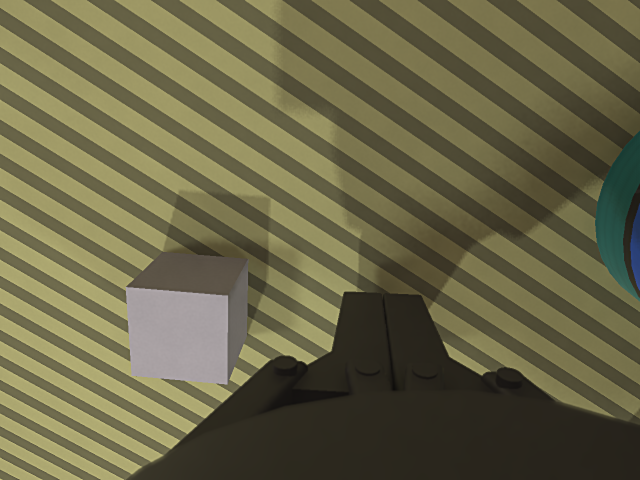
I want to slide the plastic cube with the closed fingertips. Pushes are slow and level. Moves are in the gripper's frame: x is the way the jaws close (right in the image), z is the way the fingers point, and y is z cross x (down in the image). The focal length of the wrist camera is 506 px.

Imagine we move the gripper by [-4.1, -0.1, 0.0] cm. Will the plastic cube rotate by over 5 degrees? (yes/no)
no

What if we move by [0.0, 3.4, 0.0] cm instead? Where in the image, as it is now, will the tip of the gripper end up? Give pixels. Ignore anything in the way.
[372, 439]
